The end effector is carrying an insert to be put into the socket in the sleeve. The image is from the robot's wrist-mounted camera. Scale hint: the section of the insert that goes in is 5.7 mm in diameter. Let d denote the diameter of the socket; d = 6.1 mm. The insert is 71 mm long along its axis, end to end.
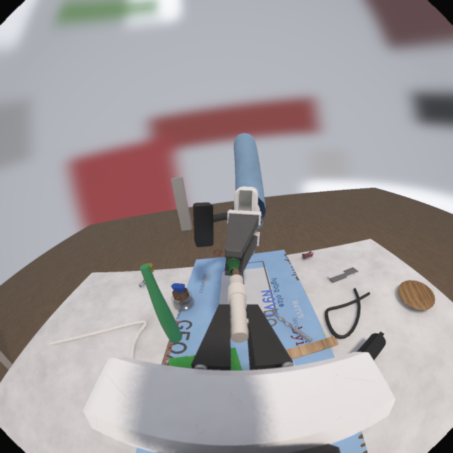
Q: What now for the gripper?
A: Shift the insert 1.7 mm to the left and 2.7 mm further from the camera. Then push it straight in.
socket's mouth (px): [233, 272]
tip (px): [235, 271]
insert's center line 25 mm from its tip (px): [236, 289]
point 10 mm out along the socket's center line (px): [234, 278]
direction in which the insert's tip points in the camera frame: [0.01, -0.30, 0.95]
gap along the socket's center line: 3.5 mm
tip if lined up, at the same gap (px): [233, 274]
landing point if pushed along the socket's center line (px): [235, 269]
